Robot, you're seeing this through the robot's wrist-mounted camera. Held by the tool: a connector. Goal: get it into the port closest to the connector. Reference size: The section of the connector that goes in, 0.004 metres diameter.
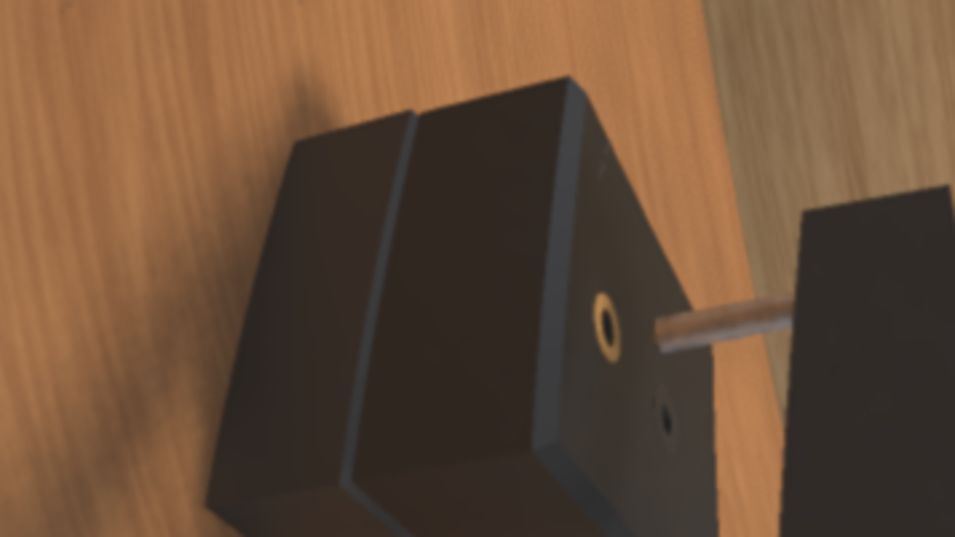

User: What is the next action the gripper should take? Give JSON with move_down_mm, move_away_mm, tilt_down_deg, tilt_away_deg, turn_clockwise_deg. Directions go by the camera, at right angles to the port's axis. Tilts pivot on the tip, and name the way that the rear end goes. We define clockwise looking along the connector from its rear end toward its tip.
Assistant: {"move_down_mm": -2.0, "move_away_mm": -1.2, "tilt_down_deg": 1, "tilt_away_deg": -2, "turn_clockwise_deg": 0}
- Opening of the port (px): (607, 327)
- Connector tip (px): (655, 336)
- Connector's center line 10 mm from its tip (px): (741, 319)
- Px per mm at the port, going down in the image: 9.0
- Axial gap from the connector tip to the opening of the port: 5.0 mm
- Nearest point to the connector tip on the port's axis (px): (649, 319)
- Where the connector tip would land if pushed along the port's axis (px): (613, 344)
